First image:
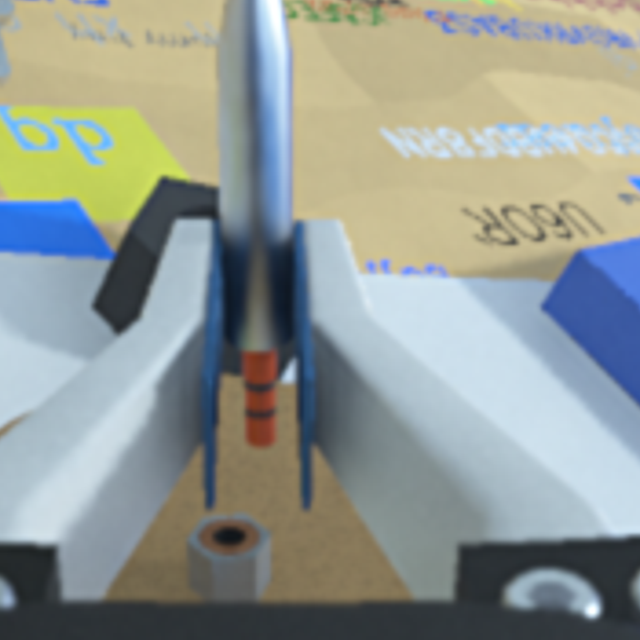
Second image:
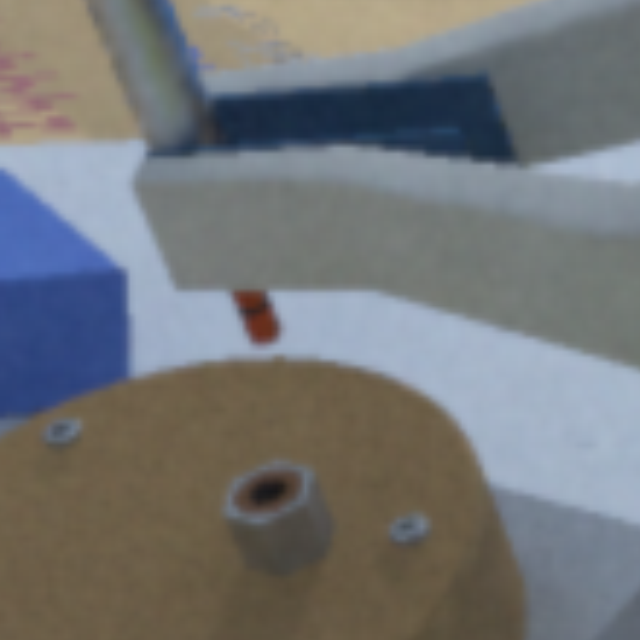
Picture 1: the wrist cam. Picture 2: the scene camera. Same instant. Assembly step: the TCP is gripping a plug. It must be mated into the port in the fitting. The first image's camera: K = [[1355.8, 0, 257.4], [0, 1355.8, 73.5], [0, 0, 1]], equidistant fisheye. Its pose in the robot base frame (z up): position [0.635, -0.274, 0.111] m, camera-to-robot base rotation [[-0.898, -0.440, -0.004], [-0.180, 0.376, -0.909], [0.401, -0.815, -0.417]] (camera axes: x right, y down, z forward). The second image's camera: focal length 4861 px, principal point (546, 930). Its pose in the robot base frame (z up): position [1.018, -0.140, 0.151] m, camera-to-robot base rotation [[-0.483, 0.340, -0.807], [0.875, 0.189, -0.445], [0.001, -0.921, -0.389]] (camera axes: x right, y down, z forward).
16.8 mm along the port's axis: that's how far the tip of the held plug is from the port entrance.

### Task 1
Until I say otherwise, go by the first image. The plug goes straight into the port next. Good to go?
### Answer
No. Shift the plug 3.7 mm left and 4.6 mm to the far side. Then slide it straight in.

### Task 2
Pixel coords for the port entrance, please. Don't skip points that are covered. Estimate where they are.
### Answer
(229, 536)

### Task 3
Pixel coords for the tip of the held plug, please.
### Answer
(260, 442)

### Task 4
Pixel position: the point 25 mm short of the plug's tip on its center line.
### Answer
(257, 242)

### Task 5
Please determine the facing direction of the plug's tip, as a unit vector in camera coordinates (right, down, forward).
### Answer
[0.02, 0.95, 0.30]

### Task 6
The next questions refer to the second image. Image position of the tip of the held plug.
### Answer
(267, 338)

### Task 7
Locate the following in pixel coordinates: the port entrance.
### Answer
(268, 492)

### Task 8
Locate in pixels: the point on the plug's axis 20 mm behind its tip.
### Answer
(202, 180)

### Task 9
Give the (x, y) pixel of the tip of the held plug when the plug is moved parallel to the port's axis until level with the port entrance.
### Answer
(319, 466)

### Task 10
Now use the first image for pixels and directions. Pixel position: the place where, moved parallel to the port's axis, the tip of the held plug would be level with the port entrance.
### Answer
(260, 559)

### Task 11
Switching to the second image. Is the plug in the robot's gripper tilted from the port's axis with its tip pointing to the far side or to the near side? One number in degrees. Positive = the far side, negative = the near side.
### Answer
1
